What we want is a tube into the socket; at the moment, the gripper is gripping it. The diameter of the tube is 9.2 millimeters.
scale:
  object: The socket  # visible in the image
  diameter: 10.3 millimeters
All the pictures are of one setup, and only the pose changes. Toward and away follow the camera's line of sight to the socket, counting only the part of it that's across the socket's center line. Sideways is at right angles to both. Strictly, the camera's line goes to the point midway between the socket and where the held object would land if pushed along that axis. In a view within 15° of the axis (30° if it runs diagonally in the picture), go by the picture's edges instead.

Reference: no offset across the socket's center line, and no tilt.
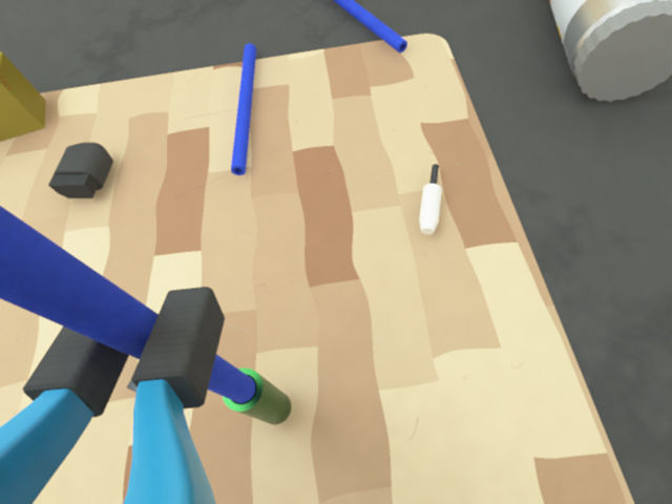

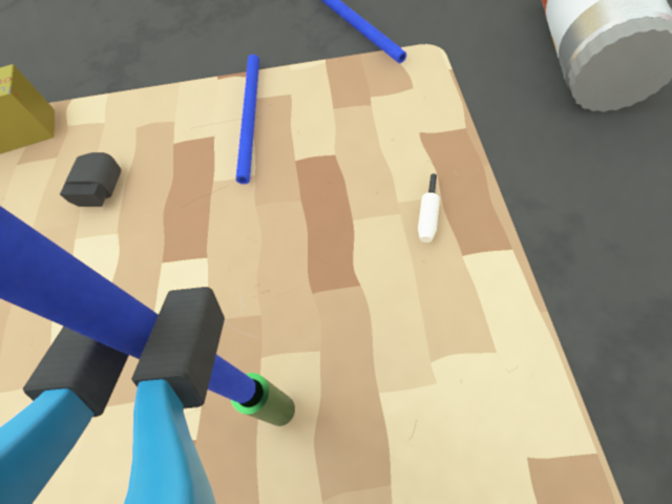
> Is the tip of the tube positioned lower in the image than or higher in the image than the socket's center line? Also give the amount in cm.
0.00 cm
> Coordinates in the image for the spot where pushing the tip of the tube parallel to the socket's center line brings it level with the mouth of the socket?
(249, 393)

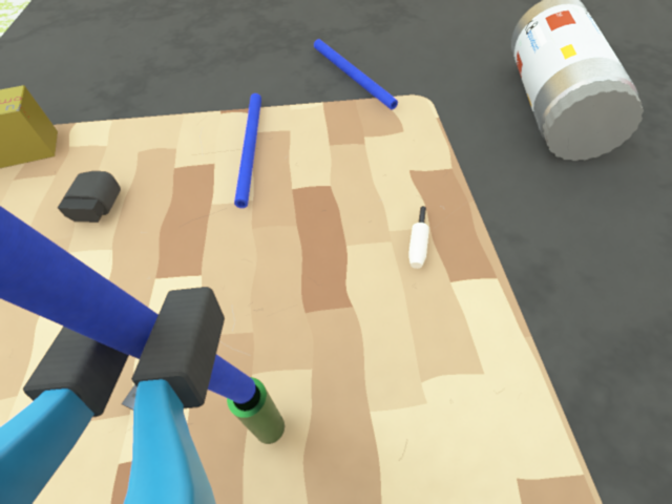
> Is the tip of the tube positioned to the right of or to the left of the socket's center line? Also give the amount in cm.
0.04 cm right
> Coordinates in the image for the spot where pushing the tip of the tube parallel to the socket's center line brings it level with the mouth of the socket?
(247, 396)

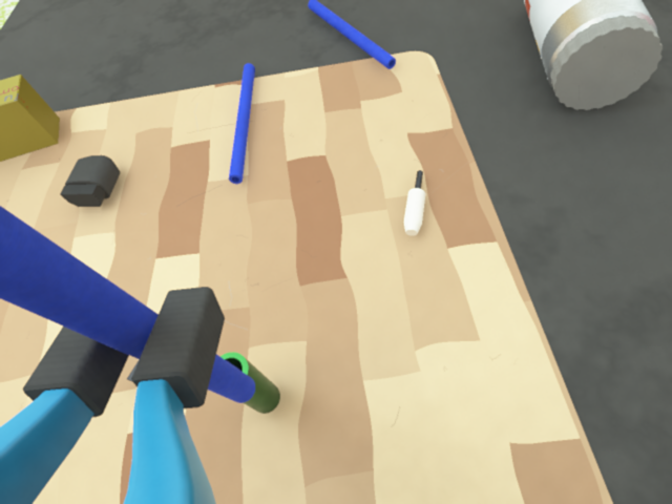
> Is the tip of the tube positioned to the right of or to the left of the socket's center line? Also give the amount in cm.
0.86 cm right
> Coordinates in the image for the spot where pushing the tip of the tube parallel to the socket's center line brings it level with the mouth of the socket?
(248, 393)

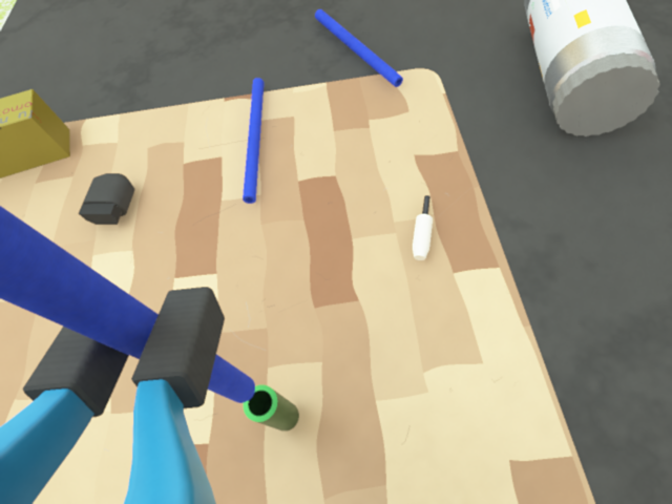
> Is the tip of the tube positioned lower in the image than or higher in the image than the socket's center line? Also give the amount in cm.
0.13 cm higher
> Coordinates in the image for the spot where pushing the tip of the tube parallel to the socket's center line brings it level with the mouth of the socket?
(263, 400)

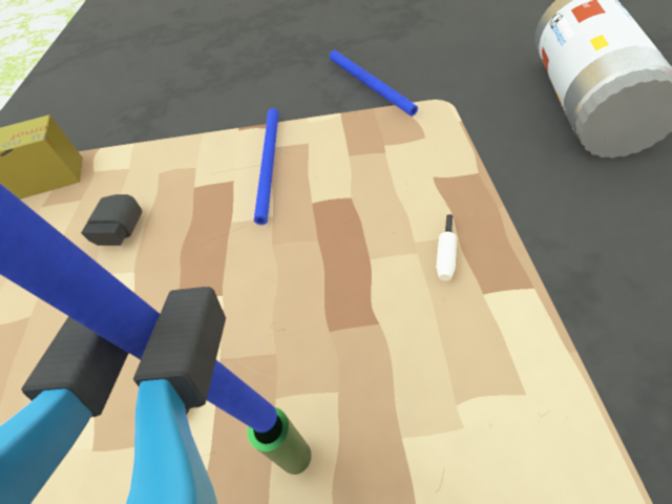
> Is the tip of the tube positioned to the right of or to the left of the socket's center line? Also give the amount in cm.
0.03 cm right
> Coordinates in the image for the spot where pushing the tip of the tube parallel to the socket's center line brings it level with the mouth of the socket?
(269, 423)

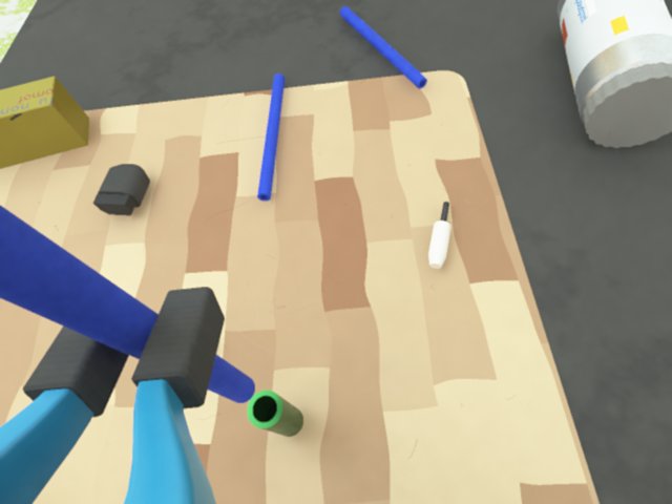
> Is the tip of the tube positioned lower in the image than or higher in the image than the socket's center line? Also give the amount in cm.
0.23 cm higher
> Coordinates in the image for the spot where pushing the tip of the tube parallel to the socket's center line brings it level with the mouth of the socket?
(261, 400)
